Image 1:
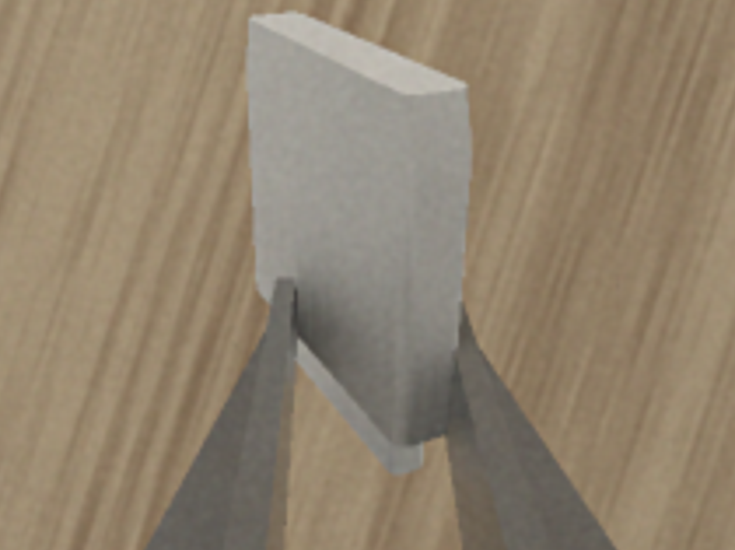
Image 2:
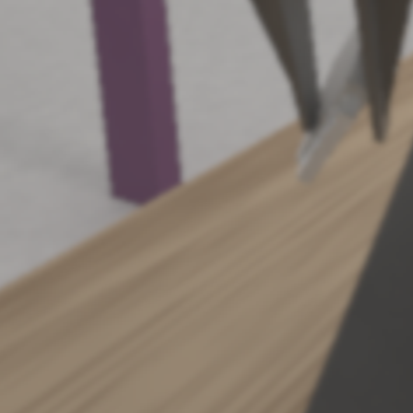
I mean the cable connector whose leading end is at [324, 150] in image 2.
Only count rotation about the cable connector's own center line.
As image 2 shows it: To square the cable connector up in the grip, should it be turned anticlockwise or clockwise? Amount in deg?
Anticlockwise, 26°

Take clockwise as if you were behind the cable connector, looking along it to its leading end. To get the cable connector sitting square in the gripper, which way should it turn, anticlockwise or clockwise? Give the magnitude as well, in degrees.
Clockwise, 26°

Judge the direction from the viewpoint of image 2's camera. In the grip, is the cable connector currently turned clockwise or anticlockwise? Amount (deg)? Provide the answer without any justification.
Clockwise, 26°

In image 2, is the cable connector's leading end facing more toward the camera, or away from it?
Toward
